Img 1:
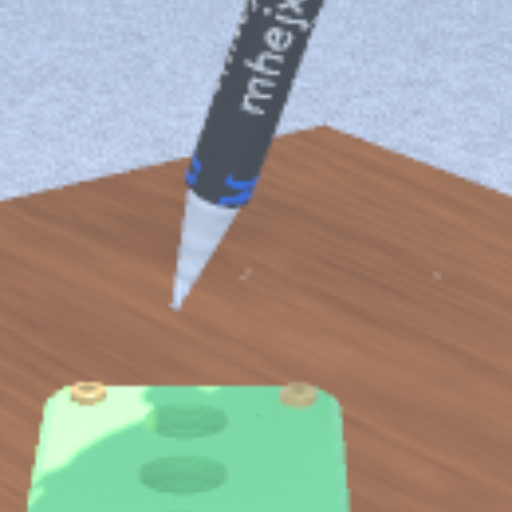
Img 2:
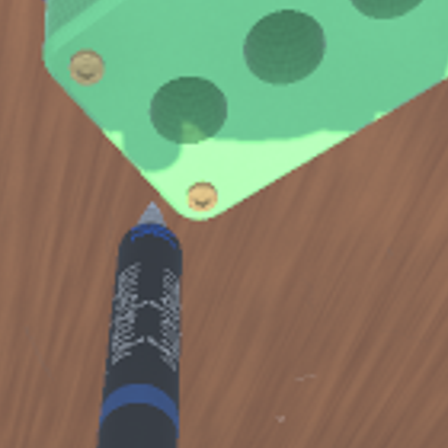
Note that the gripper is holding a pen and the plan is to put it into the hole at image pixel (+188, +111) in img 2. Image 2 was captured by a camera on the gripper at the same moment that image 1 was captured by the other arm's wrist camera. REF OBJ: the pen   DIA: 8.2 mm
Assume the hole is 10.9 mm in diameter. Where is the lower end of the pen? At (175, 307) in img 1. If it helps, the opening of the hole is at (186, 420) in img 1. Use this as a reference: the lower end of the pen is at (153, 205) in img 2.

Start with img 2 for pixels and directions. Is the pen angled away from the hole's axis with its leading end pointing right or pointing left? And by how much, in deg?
right, 1 deg
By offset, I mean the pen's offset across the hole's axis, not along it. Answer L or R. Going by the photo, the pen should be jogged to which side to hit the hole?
R
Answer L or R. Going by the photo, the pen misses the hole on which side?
L
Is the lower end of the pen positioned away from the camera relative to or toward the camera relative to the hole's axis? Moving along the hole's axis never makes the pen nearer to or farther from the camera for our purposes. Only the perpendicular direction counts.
away
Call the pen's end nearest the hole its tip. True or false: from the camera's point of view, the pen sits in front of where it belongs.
False
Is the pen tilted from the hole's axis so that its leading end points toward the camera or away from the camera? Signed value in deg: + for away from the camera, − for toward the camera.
21
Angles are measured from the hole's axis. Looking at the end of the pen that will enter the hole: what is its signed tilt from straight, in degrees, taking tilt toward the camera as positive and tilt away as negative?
-21°
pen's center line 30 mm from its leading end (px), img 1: (250, 96)
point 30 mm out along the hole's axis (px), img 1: (185, 185)
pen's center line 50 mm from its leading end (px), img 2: (142, 369)
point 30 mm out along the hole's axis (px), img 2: (192, 267)
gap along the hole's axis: 12.0 mm
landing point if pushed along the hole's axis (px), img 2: (152, 145)
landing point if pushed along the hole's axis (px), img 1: (175, 396)
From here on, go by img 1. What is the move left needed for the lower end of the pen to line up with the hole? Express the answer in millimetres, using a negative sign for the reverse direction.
-1.3
